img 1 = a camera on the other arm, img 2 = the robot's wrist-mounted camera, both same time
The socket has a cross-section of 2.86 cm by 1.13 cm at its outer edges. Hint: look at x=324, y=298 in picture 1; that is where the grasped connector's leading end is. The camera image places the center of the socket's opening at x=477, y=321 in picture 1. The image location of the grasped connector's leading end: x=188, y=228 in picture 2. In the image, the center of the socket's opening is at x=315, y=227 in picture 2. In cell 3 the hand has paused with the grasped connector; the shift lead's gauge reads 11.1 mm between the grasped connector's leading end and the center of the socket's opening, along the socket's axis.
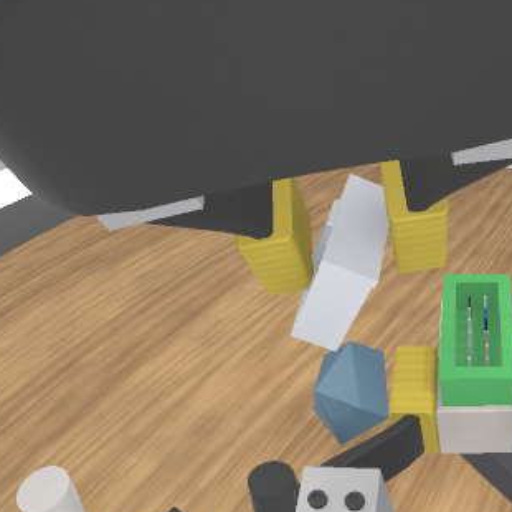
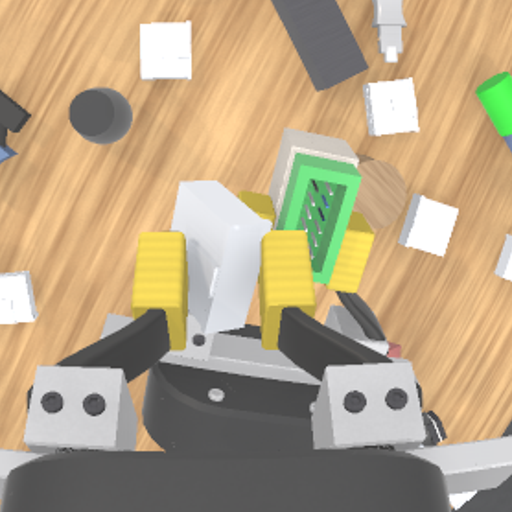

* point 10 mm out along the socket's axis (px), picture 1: x=477, y=292
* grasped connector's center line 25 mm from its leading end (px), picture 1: x=361, y=224
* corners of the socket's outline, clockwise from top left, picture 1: x=456, y=282, x=498, y=282, x=502, y=366, x=454, y=366
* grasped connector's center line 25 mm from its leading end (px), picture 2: x=235, y=278
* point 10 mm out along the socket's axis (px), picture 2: x=321, y=242
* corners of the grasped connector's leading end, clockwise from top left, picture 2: x=179, y=180, x=216, y=180, x=196, y=271, x=161, y=275
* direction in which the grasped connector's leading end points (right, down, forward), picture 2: [-0.48, -0.42, 0.77]
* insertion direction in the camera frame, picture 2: [0.02, -0.36, 0.93]
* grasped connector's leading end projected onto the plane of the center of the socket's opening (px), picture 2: x=190, y=212
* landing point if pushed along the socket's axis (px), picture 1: x=334, y=330

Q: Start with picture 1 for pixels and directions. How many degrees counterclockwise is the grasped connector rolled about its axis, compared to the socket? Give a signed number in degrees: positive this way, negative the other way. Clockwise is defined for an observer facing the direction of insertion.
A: 0

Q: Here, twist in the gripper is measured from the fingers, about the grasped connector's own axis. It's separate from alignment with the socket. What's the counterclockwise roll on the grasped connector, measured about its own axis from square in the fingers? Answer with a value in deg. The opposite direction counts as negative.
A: -14

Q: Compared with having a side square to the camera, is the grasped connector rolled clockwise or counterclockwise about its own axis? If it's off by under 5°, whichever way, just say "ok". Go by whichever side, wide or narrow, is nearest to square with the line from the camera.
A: counterclockwise

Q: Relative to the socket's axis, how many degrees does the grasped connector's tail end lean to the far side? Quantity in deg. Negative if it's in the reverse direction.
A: -8

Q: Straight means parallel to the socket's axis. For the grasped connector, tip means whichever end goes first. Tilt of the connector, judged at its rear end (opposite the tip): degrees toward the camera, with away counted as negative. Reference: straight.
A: 8°

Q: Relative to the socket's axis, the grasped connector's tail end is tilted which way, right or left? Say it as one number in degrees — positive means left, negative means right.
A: -29

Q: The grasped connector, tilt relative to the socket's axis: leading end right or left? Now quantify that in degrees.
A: left, 29°

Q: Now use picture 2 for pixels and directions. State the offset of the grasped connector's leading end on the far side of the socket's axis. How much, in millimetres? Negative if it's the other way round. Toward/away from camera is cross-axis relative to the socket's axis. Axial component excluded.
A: -10

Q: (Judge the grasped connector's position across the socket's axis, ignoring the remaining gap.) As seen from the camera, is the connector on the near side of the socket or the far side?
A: near
